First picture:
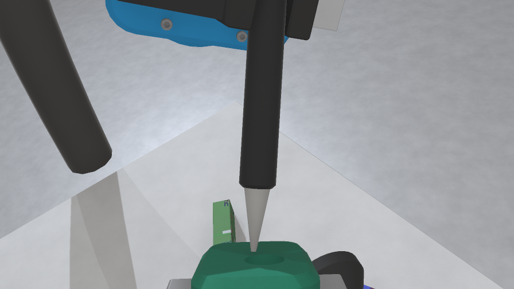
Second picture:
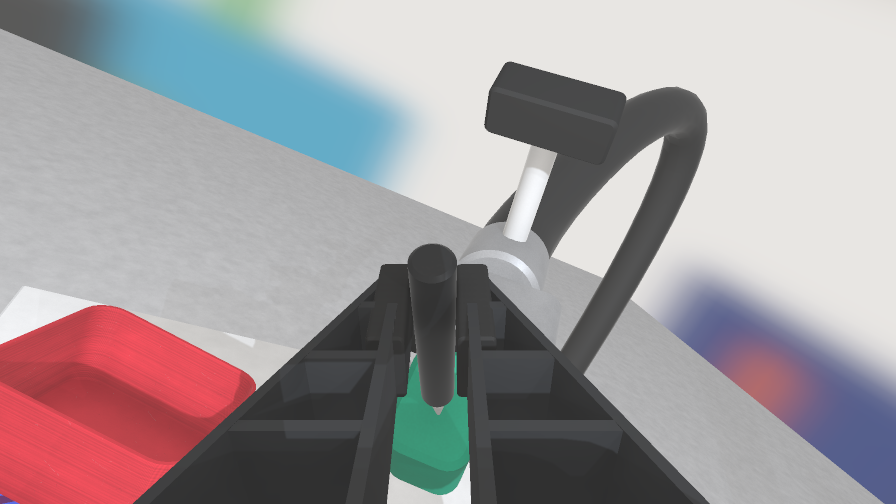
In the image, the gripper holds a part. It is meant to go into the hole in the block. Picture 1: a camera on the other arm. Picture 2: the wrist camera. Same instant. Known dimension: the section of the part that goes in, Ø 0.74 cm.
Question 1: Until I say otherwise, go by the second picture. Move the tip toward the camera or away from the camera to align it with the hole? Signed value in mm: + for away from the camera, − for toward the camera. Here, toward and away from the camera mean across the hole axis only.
8.1
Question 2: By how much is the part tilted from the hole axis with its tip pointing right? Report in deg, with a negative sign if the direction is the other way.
4.8
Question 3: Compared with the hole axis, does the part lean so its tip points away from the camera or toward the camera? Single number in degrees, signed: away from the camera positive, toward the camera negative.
-1.1
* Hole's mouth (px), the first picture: (264, 259)
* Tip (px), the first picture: (253, 251)
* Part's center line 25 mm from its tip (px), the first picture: (258, 162)
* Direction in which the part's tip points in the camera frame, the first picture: [-0.06, 1.00, -0.01]
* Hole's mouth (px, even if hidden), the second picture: (438, 390)
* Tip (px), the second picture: (438, 412)
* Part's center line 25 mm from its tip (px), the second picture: (437, 383)
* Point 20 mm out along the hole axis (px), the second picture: (442, 367)
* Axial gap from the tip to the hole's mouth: 0.4 mm
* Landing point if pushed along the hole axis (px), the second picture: (438, 413)
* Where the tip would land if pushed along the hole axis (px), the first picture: (253, 252)
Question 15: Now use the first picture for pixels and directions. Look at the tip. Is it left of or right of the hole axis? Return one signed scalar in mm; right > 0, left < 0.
-2.9
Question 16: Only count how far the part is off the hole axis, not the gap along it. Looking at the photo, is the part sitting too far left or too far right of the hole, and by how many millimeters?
Too far left, 2.9 mm
